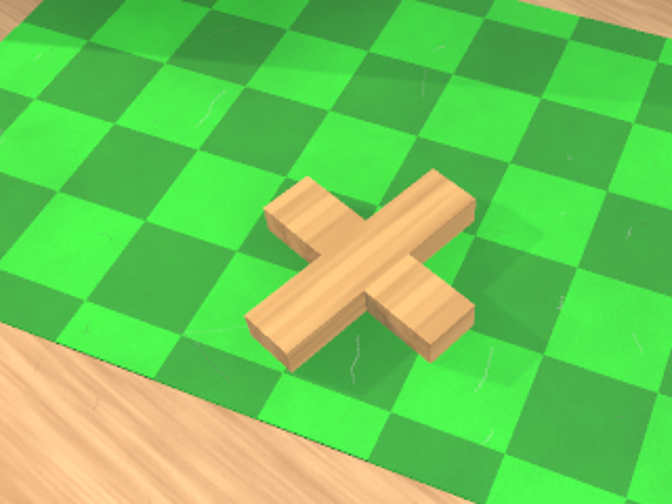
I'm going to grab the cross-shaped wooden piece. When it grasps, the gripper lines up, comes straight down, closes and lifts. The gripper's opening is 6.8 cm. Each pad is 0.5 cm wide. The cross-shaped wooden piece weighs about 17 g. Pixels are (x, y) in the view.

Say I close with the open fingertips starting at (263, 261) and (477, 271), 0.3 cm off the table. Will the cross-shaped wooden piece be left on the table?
No.
